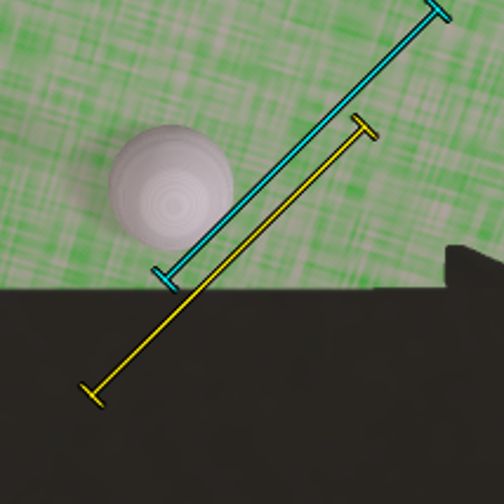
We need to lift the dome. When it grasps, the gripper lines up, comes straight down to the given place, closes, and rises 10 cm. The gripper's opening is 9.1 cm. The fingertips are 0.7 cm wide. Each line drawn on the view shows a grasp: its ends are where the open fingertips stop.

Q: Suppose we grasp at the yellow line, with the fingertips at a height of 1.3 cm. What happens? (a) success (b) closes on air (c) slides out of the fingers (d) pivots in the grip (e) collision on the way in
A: b
